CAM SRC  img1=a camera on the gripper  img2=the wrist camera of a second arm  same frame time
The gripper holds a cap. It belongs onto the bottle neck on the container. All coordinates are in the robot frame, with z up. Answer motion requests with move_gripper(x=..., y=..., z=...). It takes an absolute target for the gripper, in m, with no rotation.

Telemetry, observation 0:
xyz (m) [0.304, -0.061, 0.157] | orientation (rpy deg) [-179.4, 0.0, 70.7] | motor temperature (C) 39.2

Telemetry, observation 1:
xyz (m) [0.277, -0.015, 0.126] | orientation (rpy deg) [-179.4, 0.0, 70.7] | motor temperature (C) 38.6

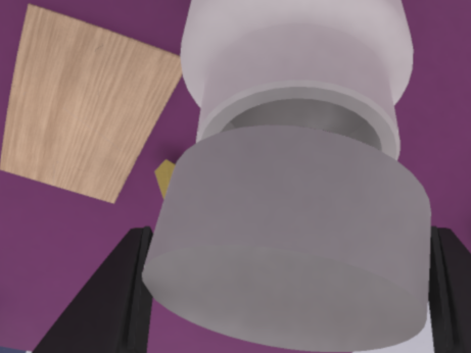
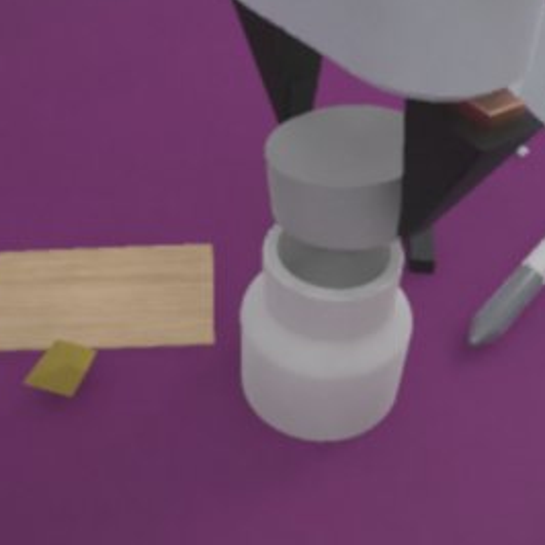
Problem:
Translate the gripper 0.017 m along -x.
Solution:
move_gripper(x=0.260, y=-0.015, z=0.126)
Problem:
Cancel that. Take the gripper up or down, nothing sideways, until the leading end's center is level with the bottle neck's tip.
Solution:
move_gripper(x=0.277, y=-0.015, z=0.108)
